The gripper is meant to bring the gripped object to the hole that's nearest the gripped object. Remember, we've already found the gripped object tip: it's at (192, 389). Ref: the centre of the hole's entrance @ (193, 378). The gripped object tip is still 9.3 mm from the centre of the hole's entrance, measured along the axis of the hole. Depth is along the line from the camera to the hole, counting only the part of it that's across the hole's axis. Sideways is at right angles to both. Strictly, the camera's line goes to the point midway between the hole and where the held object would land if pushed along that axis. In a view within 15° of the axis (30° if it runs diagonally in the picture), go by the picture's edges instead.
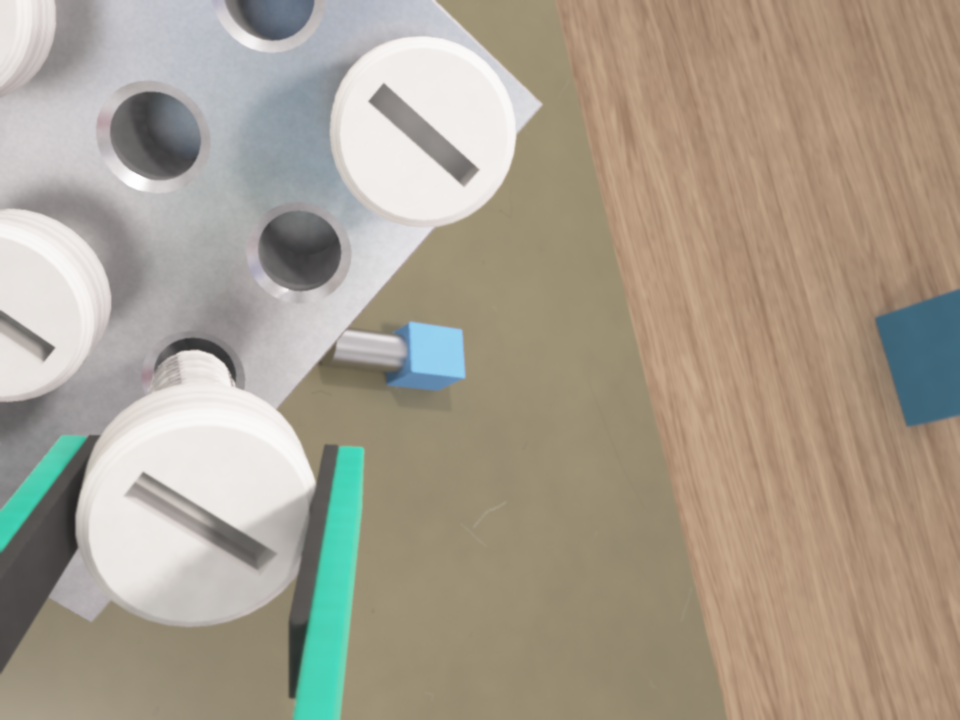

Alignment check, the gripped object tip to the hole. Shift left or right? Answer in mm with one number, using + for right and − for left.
-0.5
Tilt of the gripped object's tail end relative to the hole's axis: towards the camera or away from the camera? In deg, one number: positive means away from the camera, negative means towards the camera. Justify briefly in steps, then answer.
Tip at (192, 389)
50 mm back along its center line: (199, 483)
If it were straight, that would be at (140, 514)
The difference has a component of 45.0 px towards the camera
At about 6.33 px/mm, that's 45.0 / 6.33 = 7.1 mm
Its tail end leans asin(7.1 / 50) = 8° that way, so its tip points away from the camera
Answer: -8
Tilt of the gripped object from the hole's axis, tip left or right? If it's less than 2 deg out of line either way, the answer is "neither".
left
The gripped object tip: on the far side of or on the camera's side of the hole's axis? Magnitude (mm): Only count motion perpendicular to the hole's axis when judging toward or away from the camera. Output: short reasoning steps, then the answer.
Tip at (192, 389), hole at (193, 378)
Gap along the axis ≈ 9.3 mm
Pushed straight in, it lands at (199, 372)
Its miss has a component of 7.6 px towards the camera
Scale that way ≈ 4.62 px/mm
Offset = 7.6 / 4.62 = 1.6 mm
Answer: 1.6 mm to the camera's side
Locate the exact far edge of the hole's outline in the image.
(179, 413)
